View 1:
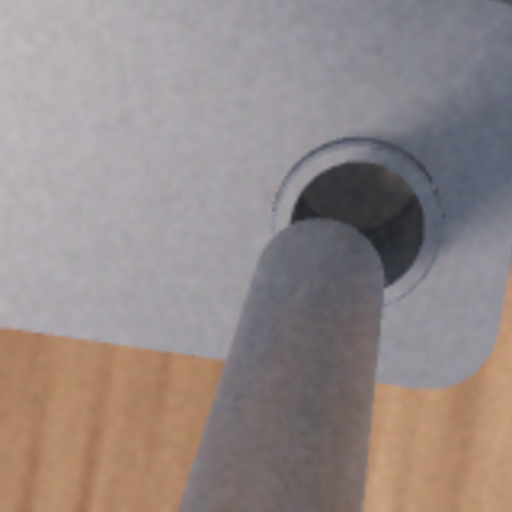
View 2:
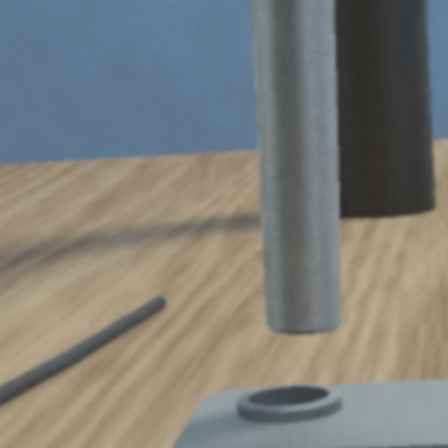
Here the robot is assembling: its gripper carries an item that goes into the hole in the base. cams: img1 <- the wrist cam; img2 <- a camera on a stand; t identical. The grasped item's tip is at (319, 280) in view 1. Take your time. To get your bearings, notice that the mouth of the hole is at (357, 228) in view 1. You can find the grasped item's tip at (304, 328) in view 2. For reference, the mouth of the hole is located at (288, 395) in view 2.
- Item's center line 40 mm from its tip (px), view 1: (282, 459)
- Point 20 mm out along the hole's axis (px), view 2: (278, 271)
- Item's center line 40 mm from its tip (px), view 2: (295, 64)
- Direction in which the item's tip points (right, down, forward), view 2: [0.02, 0.94, 0.35]
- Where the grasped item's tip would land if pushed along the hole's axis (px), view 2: (309, 391)
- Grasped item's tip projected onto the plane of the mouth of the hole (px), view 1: (322, 247)

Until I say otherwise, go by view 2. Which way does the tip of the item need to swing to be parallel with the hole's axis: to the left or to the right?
Right

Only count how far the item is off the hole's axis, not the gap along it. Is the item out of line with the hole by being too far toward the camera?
No

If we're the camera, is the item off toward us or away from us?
away from us

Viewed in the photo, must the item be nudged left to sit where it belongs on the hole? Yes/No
Yes

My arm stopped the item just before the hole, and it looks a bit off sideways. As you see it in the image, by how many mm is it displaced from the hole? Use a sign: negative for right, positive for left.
-3 mm

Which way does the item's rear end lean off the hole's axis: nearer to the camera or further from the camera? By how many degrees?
Further, 0.2°

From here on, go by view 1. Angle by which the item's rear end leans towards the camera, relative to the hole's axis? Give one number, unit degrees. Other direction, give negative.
-0.1

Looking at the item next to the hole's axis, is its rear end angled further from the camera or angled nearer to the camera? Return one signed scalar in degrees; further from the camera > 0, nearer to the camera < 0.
+0.1
